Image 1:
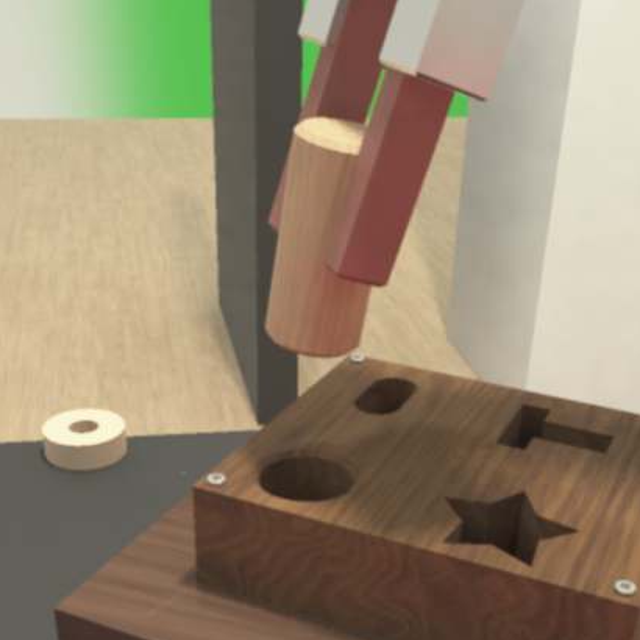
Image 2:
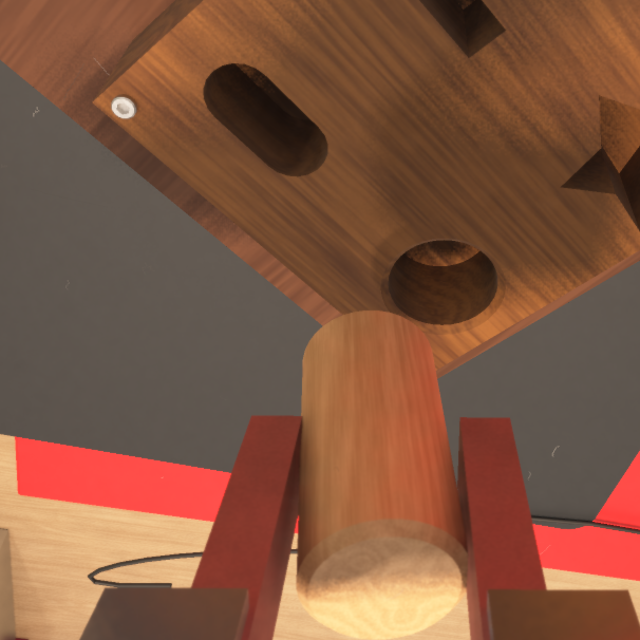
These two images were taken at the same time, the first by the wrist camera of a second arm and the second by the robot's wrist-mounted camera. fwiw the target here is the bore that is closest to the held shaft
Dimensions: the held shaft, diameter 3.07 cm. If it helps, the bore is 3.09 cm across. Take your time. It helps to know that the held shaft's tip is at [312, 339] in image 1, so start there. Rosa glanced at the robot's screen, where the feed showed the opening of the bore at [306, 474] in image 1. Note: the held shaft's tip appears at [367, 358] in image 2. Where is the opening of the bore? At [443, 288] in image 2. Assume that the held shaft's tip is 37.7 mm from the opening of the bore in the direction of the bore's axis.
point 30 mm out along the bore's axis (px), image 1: [308, 388]
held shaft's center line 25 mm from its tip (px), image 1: [325, 264]
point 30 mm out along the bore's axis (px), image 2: [446, 365]
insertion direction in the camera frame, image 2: [-0.01, -0.60, 0.80]
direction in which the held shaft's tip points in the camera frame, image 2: [-0.11, -0.50, 0.86]
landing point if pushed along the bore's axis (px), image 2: [374, 261]
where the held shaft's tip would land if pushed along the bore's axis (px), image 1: [309, 443]
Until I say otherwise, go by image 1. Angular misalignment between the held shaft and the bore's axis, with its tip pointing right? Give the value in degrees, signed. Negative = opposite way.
-8
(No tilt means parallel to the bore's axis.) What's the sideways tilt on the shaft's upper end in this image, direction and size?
Right, 8°
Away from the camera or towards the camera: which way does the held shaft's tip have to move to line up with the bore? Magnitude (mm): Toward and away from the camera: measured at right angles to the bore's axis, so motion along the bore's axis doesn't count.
21.3 mm towards
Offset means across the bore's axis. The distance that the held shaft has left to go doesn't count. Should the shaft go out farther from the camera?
No
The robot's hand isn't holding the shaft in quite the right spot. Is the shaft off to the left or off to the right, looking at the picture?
It's off to the right.
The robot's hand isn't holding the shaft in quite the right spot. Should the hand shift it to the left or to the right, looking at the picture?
It should shift it to the left.
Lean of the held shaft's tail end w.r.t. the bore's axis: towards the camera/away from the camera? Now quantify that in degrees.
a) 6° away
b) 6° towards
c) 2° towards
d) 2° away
c
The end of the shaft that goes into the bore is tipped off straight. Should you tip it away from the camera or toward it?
toward
